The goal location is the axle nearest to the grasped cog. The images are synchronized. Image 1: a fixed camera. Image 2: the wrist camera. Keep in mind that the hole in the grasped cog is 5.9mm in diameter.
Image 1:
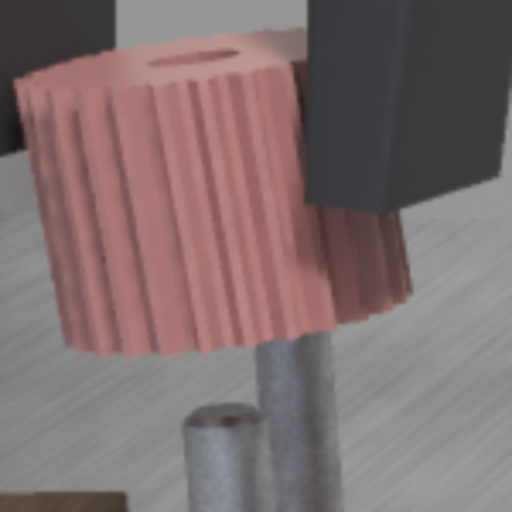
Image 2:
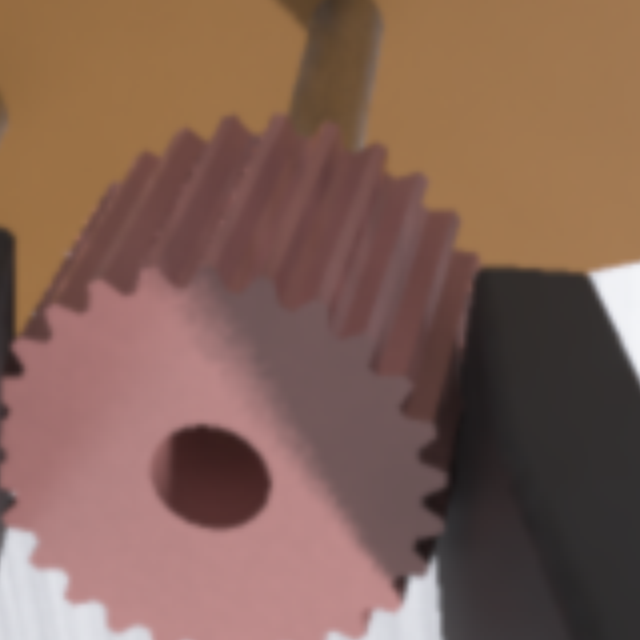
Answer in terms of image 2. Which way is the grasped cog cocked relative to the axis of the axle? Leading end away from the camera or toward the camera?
Toward
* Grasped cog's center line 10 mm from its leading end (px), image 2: (241, 402)
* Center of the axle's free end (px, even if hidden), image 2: (286, 311)
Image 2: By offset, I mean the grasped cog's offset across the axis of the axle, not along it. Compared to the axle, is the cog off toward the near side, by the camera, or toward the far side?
Toward the near side, 3.1 mm.
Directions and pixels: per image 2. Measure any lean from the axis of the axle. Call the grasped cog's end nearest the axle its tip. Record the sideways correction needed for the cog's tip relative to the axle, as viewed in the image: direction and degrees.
Left, 5°
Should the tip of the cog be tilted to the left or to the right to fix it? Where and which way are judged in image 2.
The tip should be tilted to the left.
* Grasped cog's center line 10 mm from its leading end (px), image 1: (212, 166)
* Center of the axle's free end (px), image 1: (224, 410)
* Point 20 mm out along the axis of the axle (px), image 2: (247, 498)
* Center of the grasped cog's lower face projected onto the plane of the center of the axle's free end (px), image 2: (289, 262)
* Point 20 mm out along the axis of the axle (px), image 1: (199, 105)
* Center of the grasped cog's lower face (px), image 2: (279, 308)
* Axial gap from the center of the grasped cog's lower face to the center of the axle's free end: 5.6 mm
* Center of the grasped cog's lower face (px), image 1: (240, 316)
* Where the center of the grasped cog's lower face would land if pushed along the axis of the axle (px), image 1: (246, 399)
